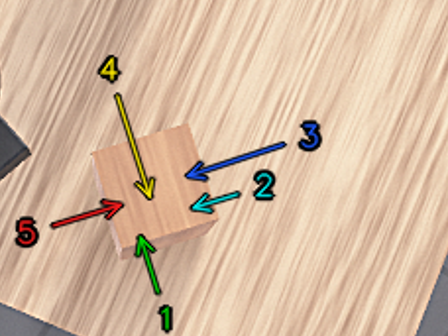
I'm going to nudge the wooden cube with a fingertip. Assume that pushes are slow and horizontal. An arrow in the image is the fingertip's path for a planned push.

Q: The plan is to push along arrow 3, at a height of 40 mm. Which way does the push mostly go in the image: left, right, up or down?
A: left

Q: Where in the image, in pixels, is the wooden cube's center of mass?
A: (152, 196)

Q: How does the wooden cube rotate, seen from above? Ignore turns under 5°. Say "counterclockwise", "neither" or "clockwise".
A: neither
